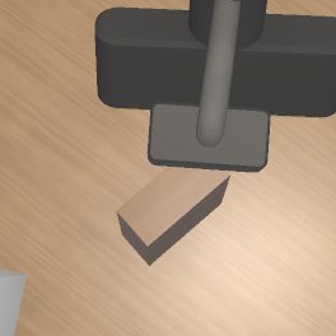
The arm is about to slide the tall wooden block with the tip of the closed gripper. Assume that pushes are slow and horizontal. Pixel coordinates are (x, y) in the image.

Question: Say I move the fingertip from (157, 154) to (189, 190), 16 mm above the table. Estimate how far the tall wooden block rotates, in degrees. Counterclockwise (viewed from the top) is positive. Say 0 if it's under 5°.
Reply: -23
